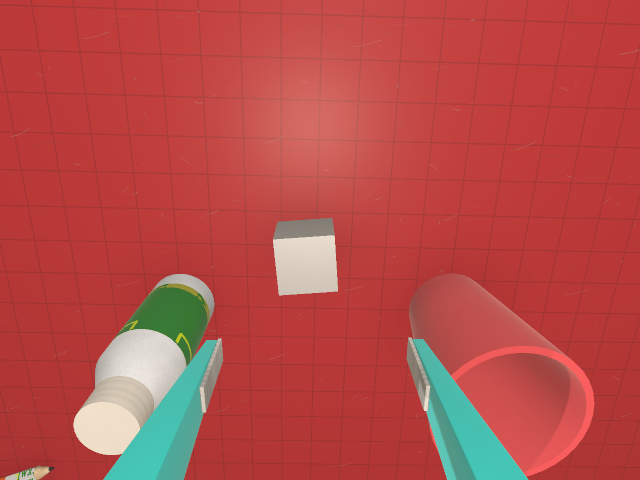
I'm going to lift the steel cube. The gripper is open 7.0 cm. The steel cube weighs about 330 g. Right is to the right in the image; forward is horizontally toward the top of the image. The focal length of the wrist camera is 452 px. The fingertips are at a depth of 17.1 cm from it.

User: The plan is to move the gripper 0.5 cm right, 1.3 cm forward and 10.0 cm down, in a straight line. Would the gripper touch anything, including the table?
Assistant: No

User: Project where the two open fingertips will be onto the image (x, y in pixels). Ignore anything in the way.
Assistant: [262, 234] and [382, 234]

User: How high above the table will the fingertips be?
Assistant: 2.6 cm
